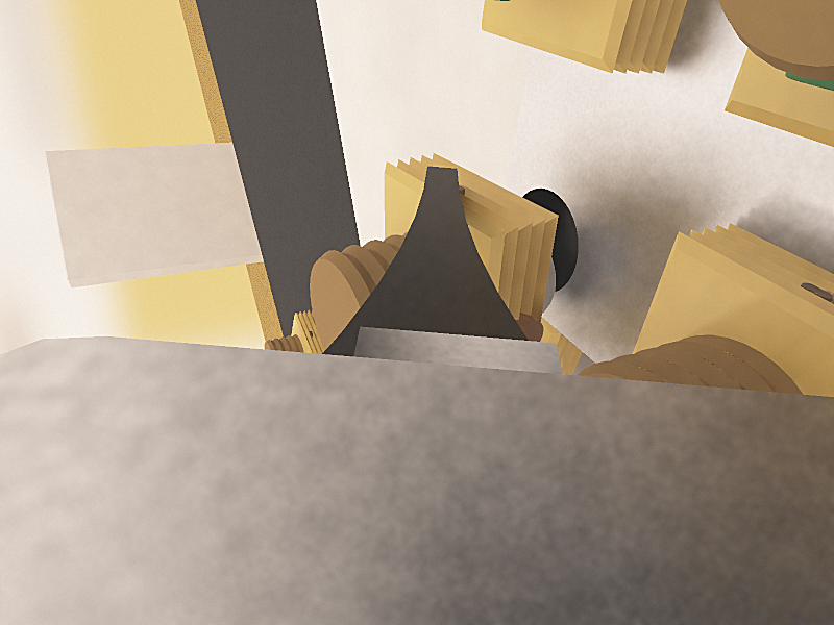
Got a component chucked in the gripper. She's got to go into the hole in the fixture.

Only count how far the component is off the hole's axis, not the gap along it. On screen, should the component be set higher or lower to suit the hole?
higher
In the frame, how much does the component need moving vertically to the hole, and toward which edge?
5.9 mm, toward the top edge
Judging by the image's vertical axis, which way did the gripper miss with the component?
Down
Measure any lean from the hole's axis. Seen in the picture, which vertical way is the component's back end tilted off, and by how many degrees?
Down, 6°
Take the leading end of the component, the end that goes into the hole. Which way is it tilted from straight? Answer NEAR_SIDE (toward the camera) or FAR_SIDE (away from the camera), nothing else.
FAR_SIDE
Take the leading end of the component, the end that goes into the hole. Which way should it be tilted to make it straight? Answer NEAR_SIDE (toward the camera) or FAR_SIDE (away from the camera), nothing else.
NEAR_SIDE
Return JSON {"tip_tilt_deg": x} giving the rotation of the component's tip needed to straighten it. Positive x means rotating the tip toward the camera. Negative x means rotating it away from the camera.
{"tip_tilt_deg": 2}
